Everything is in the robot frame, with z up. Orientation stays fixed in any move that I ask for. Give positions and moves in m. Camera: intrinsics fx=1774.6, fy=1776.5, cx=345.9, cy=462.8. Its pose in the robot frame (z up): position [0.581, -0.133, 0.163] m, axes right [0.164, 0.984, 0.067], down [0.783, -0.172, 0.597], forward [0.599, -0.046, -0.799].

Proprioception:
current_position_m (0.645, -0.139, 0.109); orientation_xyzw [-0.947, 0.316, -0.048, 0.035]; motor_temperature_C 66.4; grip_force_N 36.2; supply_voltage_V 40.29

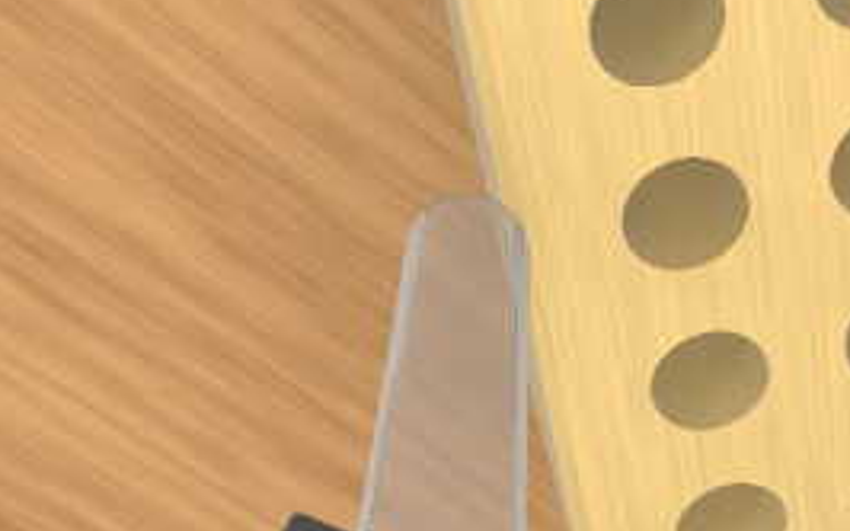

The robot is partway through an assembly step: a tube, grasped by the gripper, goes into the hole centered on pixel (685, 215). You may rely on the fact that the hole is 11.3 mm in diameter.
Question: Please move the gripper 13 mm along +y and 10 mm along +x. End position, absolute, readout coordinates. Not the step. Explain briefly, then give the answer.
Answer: Now at (0.645, -0.139, 0.109)
Move by (0.010, 0.013, 0.000)
x: 0.645 + 0.010 = 0.655
y: -0.139 + 0.013 = -0.126
z: 0.109 + 0.000 = 0.109
So: (0.655, -0.126, 0.109)

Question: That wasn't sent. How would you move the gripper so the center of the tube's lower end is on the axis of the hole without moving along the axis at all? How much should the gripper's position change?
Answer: (0.005, 0.020, 0.000)
